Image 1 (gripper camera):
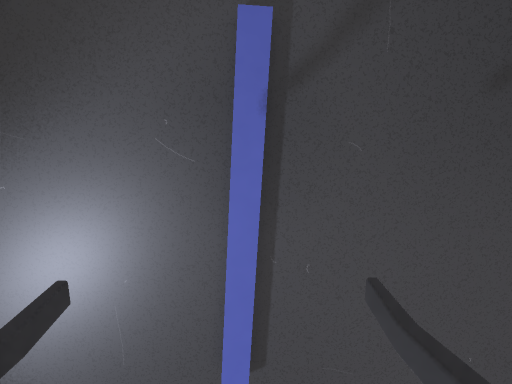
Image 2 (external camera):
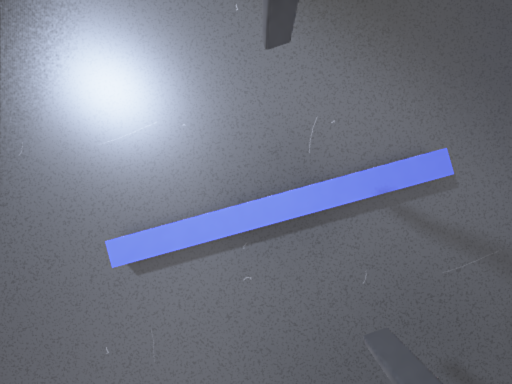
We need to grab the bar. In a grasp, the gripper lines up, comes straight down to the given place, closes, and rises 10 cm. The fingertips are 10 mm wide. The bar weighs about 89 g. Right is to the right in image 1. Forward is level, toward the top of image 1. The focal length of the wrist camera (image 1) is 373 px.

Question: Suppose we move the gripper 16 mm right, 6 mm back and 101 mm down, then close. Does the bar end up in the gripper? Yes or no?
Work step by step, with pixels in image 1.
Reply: Open fingertips: (171, 220) and (340, 219)
Their height above the table: 25 mm
Way in: clear.
Between the pads: nothing. They close 6 mm short of it.
Answer: No
